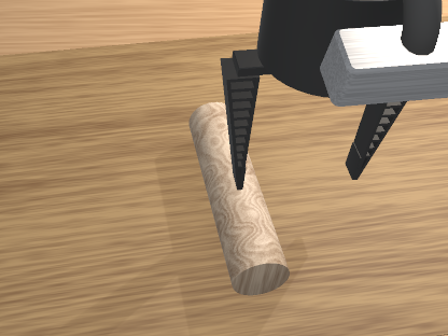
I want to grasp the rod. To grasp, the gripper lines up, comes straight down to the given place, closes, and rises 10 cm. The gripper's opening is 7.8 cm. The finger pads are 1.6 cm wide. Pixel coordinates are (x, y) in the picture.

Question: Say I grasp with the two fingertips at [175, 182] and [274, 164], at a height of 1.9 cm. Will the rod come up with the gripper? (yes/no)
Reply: yes
